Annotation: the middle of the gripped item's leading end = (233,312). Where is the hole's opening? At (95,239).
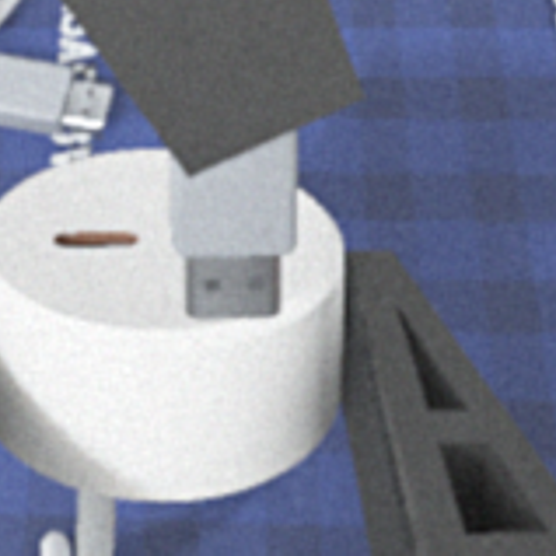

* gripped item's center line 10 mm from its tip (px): (232,202)
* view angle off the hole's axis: 61°
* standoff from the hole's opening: 6 mm
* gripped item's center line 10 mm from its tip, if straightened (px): (233,202)
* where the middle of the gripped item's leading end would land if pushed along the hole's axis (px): (232,376)
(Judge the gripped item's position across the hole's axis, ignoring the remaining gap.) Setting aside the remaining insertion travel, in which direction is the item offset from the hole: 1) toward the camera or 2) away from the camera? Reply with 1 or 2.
1
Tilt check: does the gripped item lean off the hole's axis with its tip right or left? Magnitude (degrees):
right, 1°
